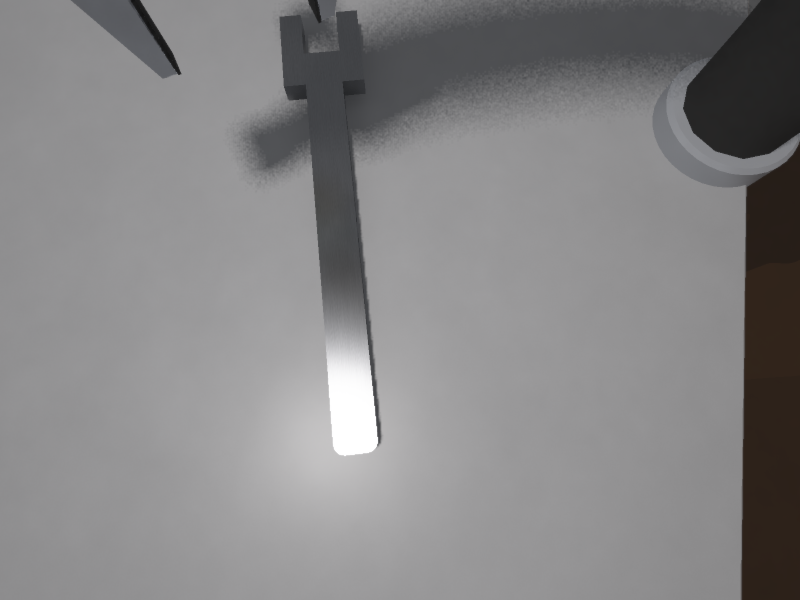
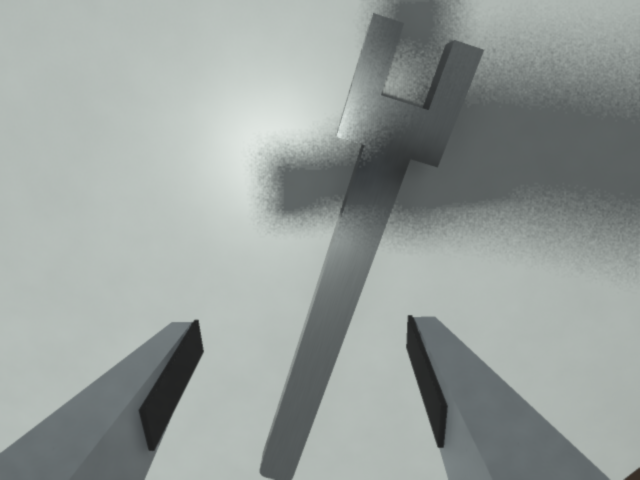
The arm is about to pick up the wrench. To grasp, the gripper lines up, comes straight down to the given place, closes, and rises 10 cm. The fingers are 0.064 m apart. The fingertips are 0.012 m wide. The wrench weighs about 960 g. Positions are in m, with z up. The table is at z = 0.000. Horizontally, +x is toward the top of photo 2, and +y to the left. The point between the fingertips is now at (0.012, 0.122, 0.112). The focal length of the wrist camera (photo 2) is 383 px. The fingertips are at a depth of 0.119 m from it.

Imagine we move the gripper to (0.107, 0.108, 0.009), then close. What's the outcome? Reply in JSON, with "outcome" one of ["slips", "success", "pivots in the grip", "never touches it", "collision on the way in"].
{"outcome": "pivots in the grip"}

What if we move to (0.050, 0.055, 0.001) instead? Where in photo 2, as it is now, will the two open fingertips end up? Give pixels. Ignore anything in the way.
(378, 161) and (496, 156)

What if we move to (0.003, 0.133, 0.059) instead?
(216, 284) and (358, 281)
